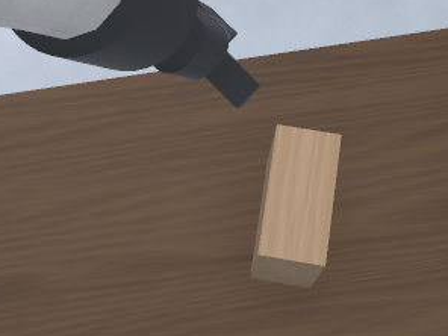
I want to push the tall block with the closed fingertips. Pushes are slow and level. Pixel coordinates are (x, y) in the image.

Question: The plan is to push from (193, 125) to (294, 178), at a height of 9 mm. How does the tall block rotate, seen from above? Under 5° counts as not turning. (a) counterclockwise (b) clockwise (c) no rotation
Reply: b
